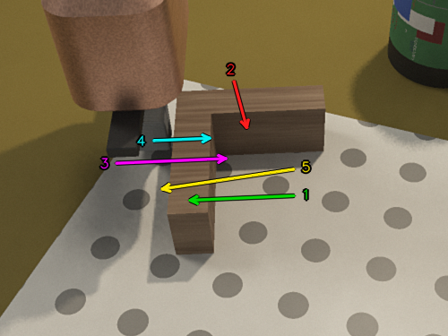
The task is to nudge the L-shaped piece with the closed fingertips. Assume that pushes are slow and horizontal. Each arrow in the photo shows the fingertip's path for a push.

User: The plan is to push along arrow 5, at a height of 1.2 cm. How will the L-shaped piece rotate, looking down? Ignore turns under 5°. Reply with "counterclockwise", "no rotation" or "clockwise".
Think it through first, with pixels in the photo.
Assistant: The push goes from (293, 169) to (162, 188).
In the photo, it goes mostly left.
The center of mass is at (226, 148). Projected to the push's height, it's at (227, 154).
The push's line passes below the center of mass.
Pushing left, below the center of mass, turns it clockwise.
Answer: clockwise
